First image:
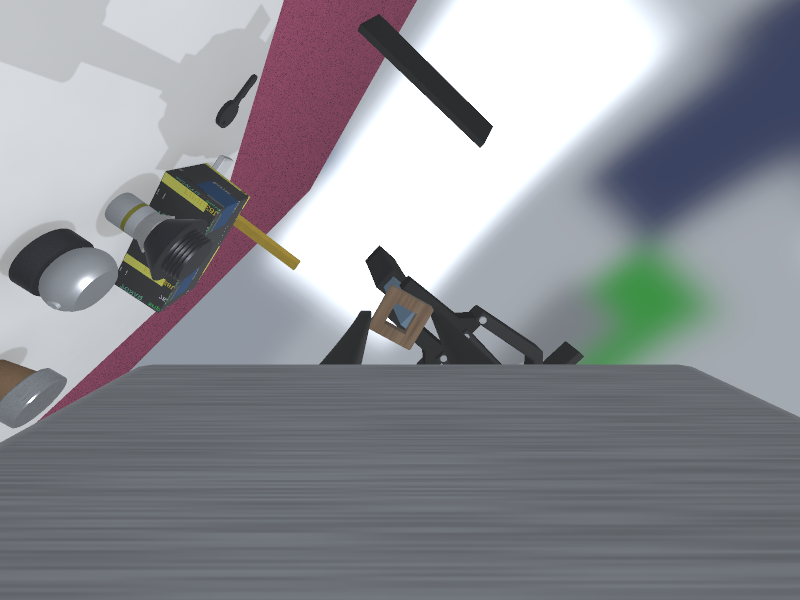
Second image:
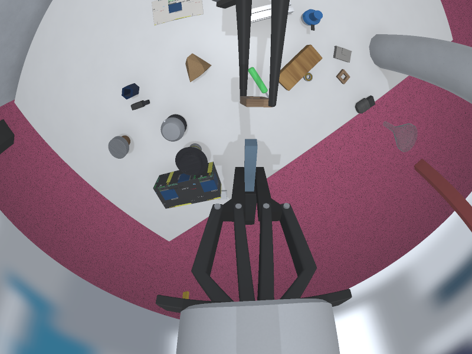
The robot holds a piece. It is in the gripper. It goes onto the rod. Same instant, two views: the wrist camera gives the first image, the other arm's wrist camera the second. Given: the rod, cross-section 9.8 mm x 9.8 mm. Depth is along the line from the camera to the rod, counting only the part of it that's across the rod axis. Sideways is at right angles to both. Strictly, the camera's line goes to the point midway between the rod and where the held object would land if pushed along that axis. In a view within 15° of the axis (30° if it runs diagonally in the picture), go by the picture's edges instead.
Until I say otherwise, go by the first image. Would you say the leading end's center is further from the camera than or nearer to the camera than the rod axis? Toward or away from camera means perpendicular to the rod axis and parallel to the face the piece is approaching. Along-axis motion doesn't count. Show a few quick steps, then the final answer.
The first image: leading end at (400,315), rod at (413,323)
The second image: leading end at (255,105), rod at (251,142)
Let g be the gap along the axis, d the offset away from the first image's camera, and s the offset to the right in the first image
s ≈ -4.0 mm
In the first image it looks -5.9 mm out along the axis: 0.51 g + 0.86 d + 0.02 s = -5.9
In the second image it looks 31.1 mm out along the axis: 0.81 g - 0.56 d - 0.18 s = 31.1
Solving: g = 23.3 mm, d = -20.6 mm
So: nearer
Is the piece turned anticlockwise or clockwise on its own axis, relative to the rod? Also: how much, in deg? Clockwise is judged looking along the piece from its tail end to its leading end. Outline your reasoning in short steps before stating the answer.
Across its leading end, its midline runs from (379,304) to (420,326)
Matched to the rod, that would run from (382,299) to (417,330)
So it's rolled about 13° anticlockwise
So: 13 degrees anticlockwise
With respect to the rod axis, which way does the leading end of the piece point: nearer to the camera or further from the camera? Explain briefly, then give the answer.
If it were straight, the piece would be seen about 28° from end-on
It's seen about 13° from end-on
Its tail end leans 28 - 13 = 15° nearer to the camera, so its leading end points further from the camera
So: further
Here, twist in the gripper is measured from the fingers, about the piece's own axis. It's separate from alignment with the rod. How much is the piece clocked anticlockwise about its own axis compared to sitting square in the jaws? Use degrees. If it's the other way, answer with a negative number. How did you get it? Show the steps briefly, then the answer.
Across its leading end, its midline runs from (379,304) to (420,326)
Square in the fingers, that would run from (376,315) to (424,315)
So it's rolled about 29° clockwise
So: -29
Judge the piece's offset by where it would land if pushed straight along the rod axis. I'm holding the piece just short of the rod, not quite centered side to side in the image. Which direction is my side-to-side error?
Leftward.
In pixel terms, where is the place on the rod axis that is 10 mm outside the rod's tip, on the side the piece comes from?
(417,332)
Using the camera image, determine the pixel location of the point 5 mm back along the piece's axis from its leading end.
(400,318)
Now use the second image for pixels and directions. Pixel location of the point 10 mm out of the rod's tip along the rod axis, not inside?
(251,131)
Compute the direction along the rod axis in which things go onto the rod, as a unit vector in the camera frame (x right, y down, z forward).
[0.00, 0.70, 0.71]
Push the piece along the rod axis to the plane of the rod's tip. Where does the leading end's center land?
(254,129)
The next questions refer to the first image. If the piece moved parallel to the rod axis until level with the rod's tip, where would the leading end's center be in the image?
(390,295)
